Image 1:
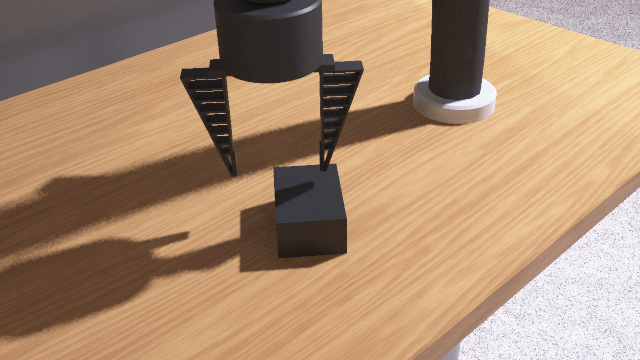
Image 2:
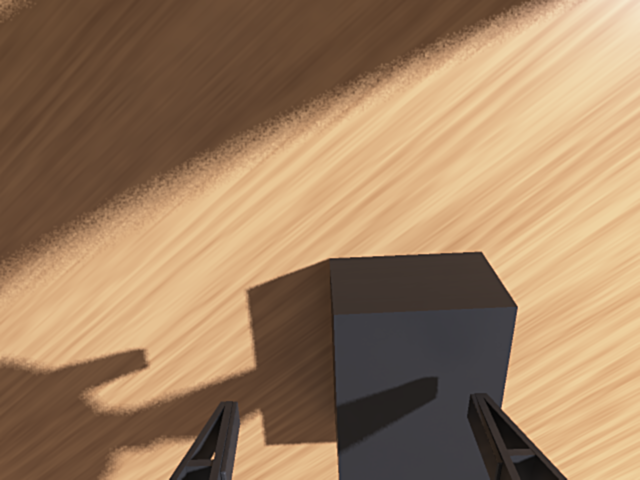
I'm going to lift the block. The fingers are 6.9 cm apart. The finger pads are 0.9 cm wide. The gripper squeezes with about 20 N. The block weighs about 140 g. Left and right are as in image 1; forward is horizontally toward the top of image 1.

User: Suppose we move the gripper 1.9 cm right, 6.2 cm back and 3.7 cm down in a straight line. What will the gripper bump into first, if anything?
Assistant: The block
